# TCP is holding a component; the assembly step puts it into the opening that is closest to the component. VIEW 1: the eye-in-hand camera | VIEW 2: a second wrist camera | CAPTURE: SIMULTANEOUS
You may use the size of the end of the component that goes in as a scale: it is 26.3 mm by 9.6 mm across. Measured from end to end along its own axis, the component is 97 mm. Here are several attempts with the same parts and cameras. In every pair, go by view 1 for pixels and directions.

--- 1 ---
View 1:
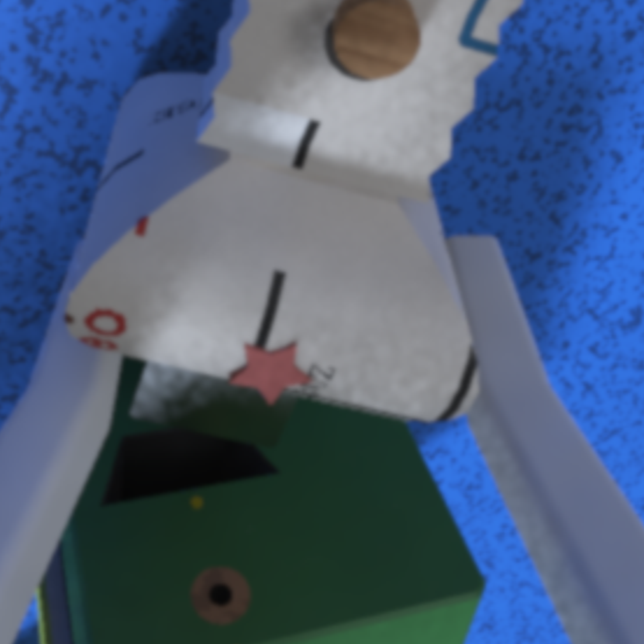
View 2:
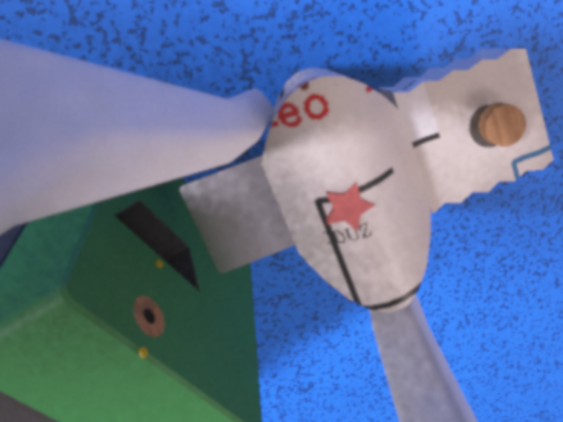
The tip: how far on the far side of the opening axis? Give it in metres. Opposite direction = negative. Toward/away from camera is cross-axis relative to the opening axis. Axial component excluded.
0.0017
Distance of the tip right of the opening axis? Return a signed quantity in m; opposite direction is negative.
0.0026
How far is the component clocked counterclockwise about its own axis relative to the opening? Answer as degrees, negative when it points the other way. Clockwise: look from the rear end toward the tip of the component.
-17
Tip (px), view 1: (203,413)
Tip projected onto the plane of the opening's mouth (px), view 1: (199,450)

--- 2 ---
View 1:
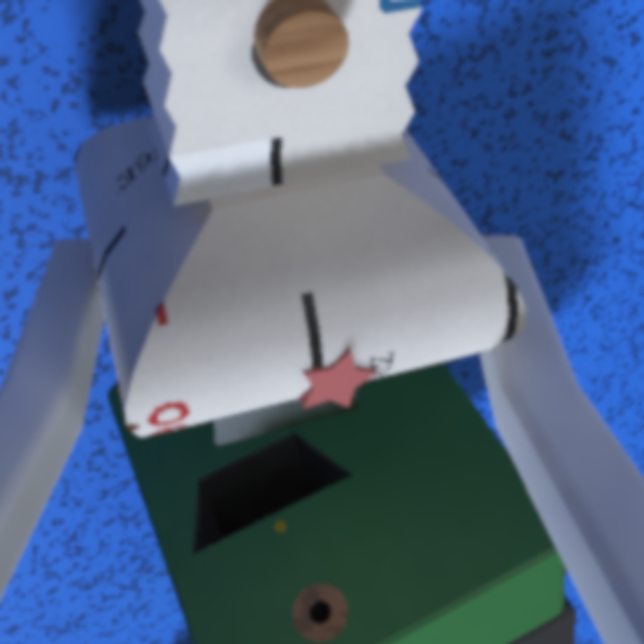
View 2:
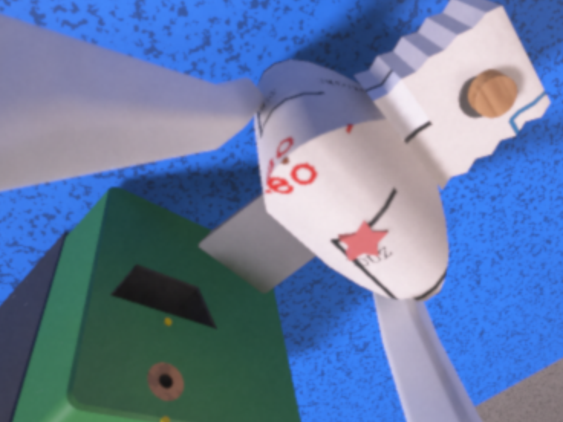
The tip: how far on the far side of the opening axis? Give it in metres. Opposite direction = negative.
0.0015
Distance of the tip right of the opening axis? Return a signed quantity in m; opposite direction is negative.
0.0074
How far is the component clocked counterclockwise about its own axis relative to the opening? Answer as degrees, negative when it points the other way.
-6
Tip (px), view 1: (280,407)
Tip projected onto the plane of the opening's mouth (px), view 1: (295,464)

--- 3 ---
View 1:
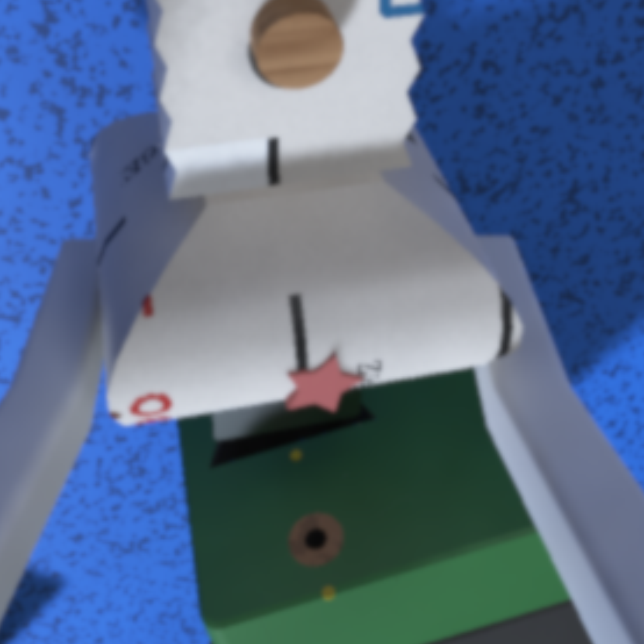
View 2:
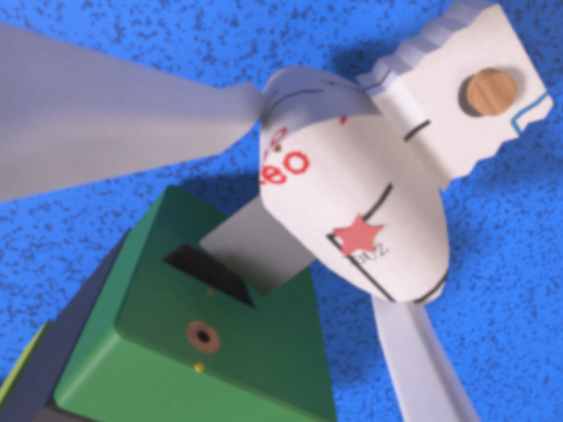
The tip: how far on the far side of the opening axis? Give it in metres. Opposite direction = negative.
-0.0067
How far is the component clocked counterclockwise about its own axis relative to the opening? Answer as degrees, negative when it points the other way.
1
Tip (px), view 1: (282,407)
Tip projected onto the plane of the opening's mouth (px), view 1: (294,442)

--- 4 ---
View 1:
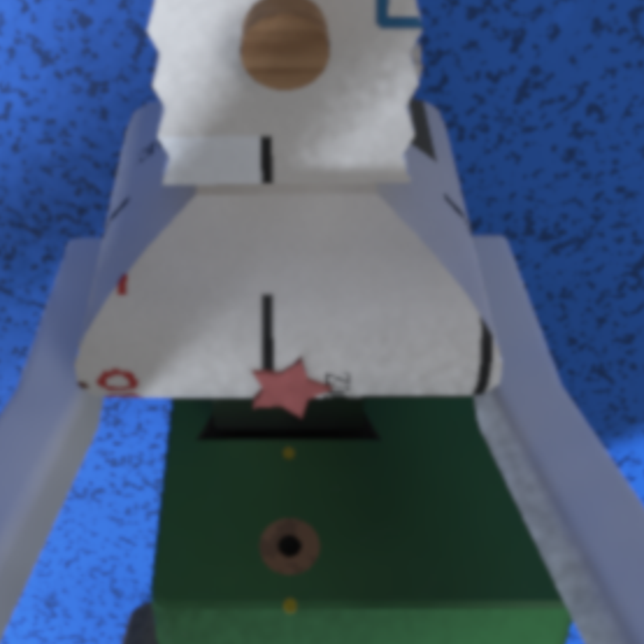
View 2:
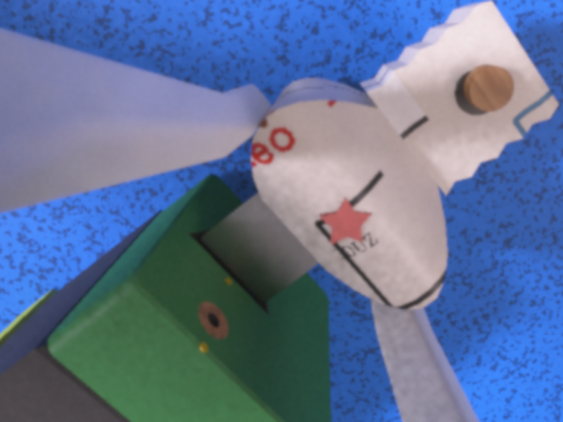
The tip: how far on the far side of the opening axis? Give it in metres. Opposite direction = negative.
0.0000
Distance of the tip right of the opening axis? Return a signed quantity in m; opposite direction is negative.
0.0000
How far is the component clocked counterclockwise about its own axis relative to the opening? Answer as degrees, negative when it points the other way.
0
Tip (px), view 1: (288,407)
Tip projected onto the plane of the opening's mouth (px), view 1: (288,408)

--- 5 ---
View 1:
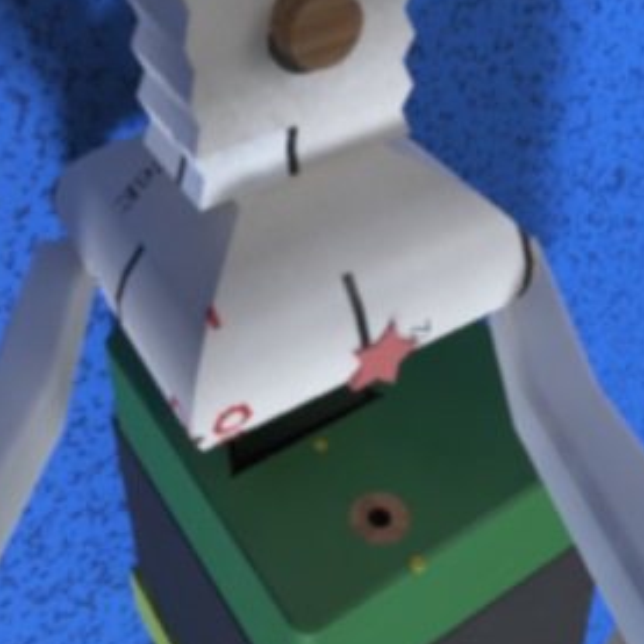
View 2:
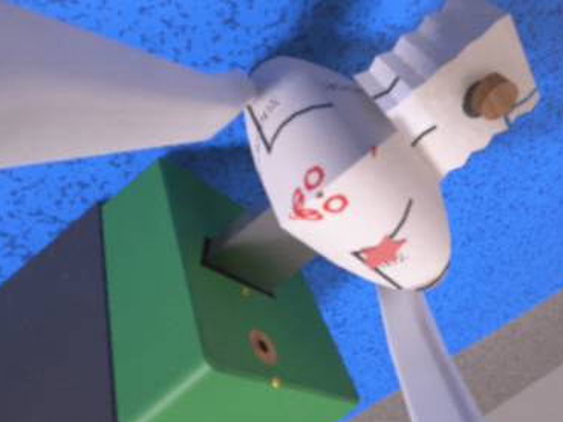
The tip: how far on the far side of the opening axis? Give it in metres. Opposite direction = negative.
-0.0008
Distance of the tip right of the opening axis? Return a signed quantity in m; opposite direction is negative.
-0.0004
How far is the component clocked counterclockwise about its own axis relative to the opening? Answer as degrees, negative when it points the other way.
-2
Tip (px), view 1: (288,412)
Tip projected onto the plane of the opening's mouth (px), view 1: (288,413)
